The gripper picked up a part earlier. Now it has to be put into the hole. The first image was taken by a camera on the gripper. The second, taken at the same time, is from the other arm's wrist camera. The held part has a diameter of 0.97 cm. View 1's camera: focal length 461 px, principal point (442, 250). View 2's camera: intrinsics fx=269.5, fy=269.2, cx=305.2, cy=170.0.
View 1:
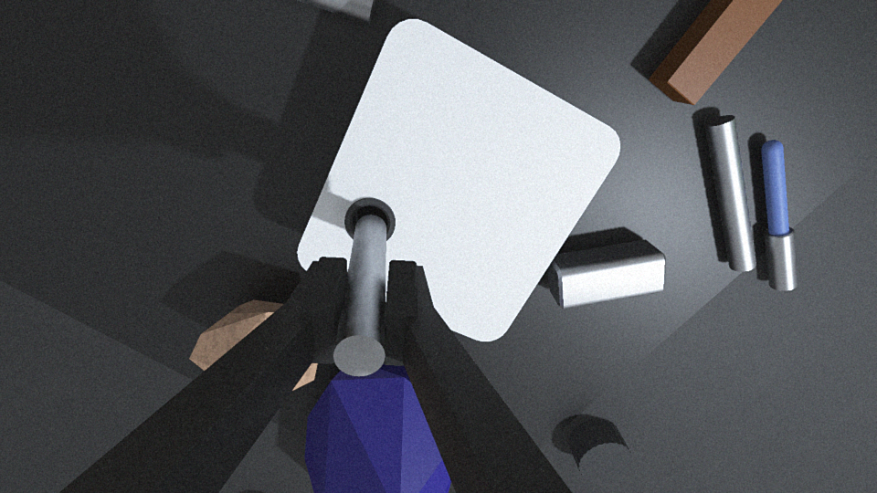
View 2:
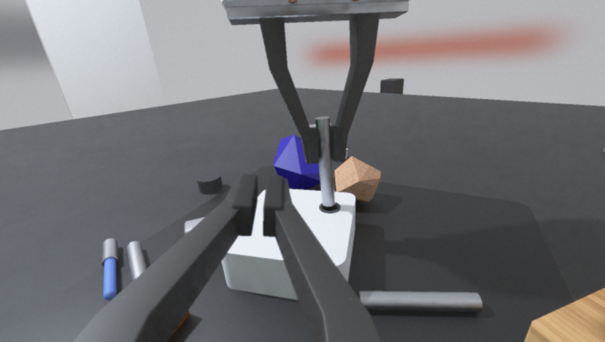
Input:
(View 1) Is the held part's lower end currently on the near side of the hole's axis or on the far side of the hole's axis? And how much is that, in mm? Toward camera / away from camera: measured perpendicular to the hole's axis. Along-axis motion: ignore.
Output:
far side, 1.1 mm

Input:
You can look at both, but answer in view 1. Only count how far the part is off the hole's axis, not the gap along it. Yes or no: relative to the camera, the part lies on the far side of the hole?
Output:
Yes
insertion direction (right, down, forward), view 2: [0.06, 0.92, 0.39]
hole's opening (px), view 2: (329, 206)
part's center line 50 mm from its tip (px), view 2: (323, 138)
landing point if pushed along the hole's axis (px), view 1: (371, 226)
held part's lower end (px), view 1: (371, 229)
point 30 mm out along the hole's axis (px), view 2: (328, 169)

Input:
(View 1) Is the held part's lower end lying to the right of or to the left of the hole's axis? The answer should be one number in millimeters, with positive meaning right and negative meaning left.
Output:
+0.6
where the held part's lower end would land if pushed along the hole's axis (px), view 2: (328, 205)

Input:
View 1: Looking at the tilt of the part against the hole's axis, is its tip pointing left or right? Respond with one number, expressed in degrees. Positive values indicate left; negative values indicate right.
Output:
+2

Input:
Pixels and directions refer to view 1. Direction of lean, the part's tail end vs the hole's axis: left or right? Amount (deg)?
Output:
right, 2°
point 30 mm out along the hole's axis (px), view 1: (361, 262)
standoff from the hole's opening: 2.3 mm

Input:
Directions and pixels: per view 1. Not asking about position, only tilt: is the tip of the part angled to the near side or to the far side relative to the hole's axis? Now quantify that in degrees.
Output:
near side, 1°
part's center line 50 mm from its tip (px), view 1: (363, 316)
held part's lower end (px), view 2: (328, 203)
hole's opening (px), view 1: (370, 223)
